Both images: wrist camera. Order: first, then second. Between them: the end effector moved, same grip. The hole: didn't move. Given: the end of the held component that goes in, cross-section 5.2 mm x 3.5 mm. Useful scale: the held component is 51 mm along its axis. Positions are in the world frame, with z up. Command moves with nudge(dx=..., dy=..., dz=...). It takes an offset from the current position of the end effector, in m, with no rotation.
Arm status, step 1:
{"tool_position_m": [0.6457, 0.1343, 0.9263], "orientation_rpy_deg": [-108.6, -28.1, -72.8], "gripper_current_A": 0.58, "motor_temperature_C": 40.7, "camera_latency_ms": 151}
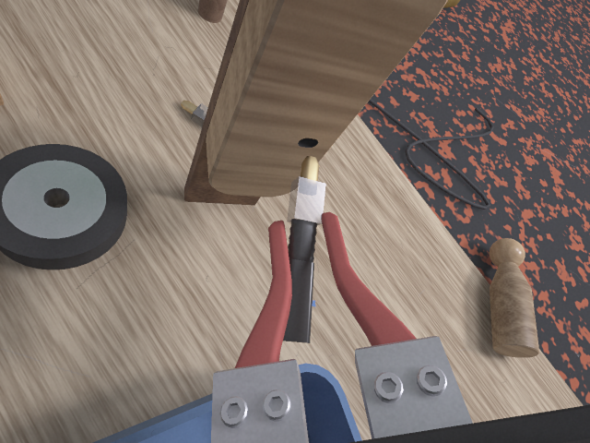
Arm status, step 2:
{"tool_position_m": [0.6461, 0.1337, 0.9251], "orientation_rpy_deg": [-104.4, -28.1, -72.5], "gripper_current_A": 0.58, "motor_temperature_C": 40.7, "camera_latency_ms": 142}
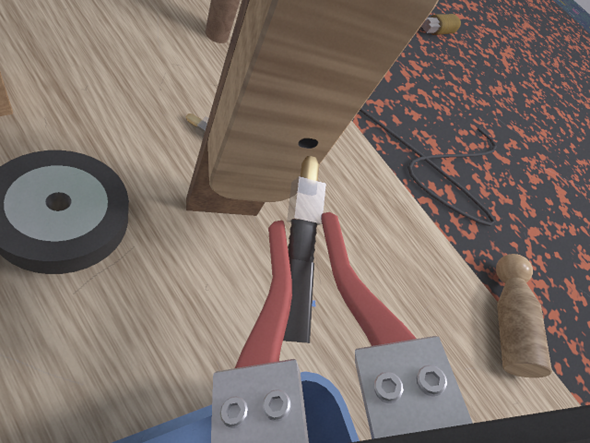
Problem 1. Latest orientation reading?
[-104.4, -28.1, -72.5]
